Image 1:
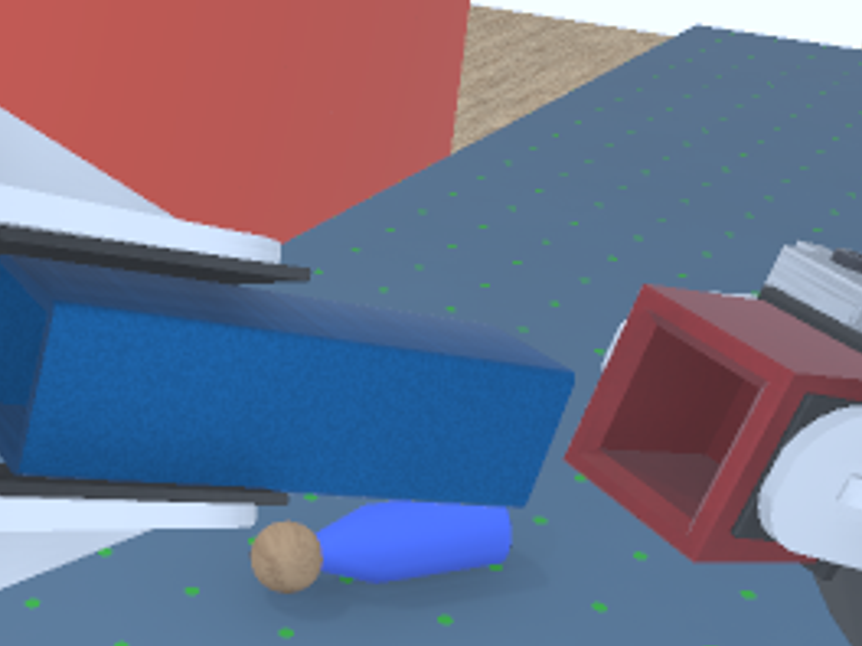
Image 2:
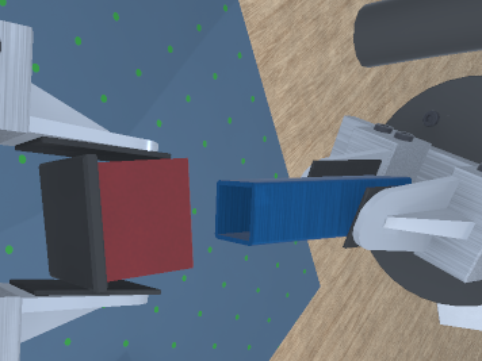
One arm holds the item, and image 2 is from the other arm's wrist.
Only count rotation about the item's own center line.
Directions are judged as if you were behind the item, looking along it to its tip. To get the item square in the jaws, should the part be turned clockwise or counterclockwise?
counterclockwise
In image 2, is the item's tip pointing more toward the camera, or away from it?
toward
